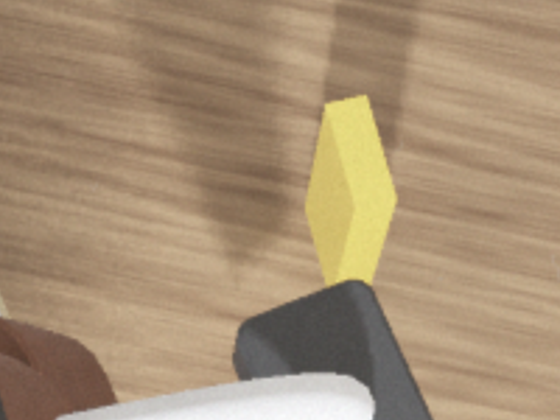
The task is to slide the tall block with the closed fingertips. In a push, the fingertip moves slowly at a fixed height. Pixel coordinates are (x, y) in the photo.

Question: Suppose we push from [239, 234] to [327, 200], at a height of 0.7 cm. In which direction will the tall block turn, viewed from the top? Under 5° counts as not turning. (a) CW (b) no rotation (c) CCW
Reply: a
